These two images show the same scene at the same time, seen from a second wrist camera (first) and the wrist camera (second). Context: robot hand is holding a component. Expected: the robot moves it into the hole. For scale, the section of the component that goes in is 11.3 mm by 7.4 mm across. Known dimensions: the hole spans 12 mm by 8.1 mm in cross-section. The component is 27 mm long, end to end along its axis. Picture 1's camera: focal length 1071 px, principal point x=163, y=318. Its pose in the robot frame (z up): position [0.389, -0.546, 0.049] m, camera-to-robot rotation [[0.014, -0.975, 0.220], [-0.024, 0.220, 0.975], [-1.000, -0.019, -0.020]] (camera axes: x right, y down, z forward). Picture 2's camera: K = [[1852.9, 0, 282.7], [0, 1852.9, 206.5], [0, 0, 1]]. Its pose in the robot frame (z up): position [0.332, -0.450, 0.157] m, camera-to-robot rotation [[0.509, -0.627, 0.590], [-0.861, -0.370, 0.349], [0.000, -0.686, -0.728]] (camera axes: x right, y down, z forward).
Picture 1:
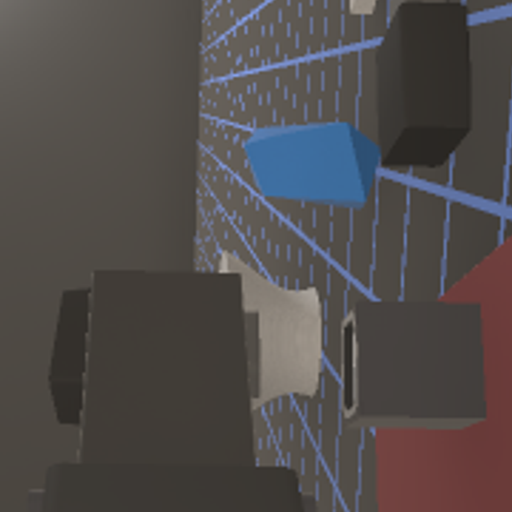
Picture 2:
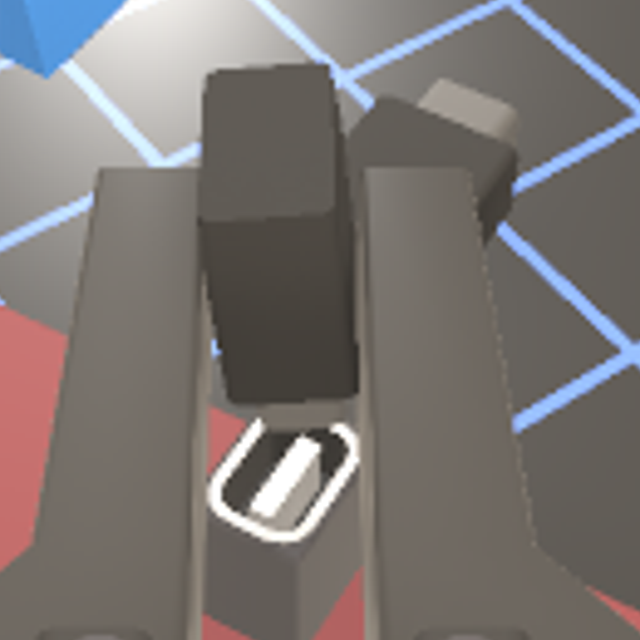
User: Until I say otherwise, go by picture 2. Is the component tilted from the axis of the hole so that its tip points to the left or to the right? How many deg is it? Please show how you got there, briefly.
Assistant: Tip at x=302, y=380
20 mm back along its center line: x=277, y=209
If it were straight, that would be at x=304, y=218
The difference has a component of 27.3 px to the left
At about 13.01 px/mm, that's 27.3 / 13.01 = 2.1 mm
Its back end leans asin(2.1 / 20) = 6° that way, so its tip points to the right
Answer: 6° right
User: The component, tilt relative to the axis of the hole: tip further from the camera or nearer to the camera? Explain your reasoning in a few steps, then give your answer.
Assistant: Tip at x=302, y=380
20 mm back along its center line: x=277, y=209
If it were straight, that would be at x=304, y=218
The difference has a component of 10.1 px further from the camera
At about 9.51 px/mm, that's 10.1 / 9.51 = 1.1 mm
Its back end leans asin(1.1 / 20) = 3° that way, so its tip points nearer to the camera
Answer: nearer
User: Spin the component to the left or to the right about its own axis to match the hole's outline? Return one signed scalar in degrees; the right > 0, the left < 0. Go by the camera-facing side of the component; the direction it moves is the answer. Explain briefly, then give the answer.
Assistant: Across its tip, its midline runs from x=259, y=383 to x=346, y=377
Matched to the hole, that would run from x=265, y=365 to x=340, y=394
So it's rolled about 31° to the right
Answer: -31
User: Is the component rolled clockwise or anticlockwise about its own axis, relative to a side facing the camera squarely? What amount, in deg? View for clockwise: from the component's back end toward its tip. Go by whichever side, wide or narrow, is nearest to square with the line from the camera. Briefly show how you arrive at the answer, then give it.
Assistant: Across its tip, its midline runs from x=259, y=383 to x=346, y=377
Square to the camera, that would run from x=259, y=386 to x=345, y=373
So it's rolled about 6° clockwise
Answer: 6° clockwise
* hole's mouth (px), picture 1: x=349, y=365
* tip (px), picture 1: x=259, y=353
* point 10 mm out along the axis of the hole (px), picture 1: x=276, y=364
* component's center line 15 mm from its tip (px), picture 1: x=150, y=354
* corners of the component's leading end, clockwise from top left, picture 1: x=259, y=305, x=259, y=341, x=260, y=403, x=259, y=367
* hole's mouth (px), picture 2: x=285, y=471
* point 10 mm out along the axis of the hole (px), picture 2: x=285, y=403
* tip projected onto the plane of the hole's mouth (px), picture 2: x=301, y=466
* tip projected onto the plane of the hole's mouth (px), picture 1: x=350, y=355
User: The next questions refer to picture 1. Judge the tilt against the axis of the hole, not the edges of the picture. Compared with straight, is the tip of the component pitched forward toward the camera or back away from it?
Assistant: The tip is pitched forward toward the camera.
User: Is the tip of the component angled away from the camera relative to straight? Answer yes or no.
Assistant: no
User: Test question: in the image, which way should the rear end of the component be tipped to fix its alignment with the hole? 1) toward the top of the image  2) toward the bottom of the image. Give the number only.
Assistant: 1
